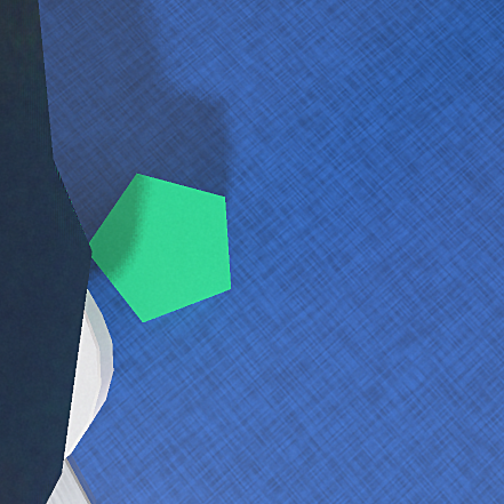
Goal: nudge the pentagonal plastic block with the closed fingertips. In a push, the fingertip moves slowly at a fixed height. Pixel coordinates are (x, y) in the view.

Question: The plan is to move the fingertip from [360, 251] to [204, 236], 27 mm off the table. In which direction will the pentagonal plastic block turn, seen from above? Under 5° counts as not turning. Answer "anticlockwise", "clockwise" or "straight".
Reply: anticlockwise
